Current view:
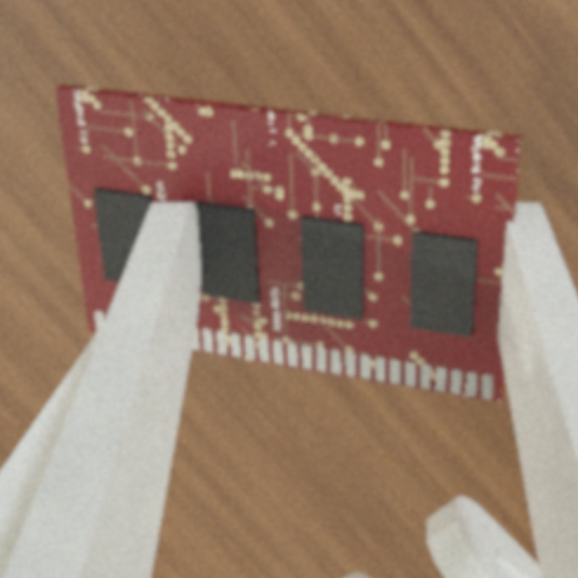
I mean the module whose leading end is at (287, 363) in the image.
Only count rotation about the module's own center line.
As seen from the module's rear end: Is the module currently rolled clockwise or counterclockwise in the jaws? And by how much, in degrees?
clockwise, 16.8°
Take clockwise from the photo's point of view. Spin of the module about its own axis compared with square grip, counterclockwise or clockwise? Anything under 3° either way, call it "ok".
clockwise
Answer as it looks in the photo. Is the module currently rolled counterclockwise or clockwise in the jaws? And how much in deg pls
clockwise, 16.8°
